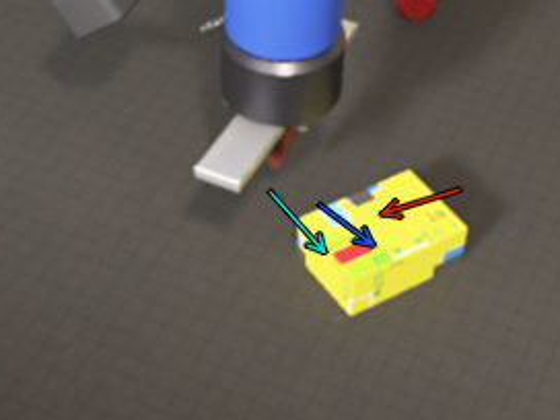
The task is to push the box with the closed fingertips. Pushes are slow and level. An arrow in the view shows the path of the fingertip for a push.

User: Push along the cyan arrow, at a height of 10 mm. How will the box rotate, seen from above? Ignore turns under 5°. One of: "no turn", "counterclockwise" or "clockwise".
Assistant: counterclockwise
